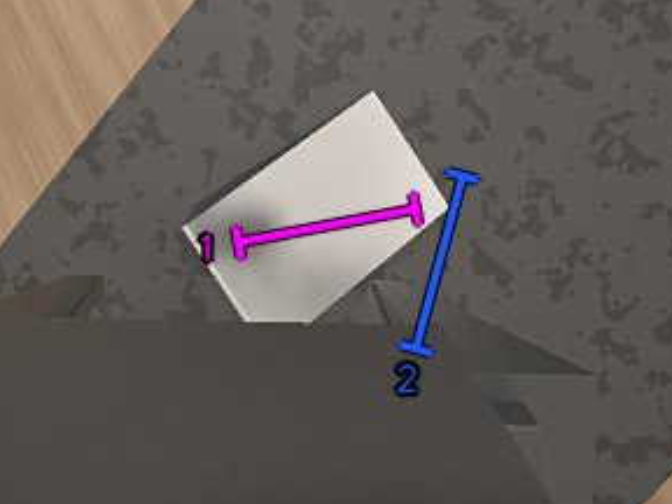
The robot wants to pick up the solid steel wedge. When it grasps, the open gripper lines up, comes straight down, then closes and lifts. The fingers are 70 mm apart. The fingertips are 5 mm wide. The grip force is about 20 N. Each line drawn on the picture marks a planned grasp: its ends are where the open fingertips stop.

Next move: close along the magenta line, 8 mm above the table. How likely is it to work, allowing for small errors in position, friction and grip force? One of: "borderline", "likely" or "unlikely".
unlikely
